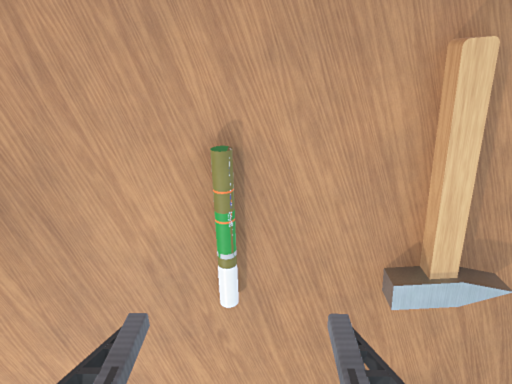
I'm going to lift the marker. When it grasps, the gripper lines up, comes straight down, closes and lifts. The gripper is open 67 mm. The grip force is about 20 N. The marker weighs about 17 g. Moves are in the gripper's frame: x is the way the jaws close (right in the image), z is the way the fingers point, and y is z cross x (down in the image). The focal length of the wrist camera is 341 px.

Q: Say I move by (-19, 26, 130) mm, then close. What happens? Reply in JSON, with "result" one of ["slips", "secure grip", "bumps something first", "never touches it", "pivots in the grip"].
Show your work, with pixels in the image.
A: Open fingertips: (182, 218) and (270, 218)
Their height above the table: 19 mm
Way in: clear.
Between the pads: nothing. They close 3 mm short of it.
Answer: {"result": "never touches it"}
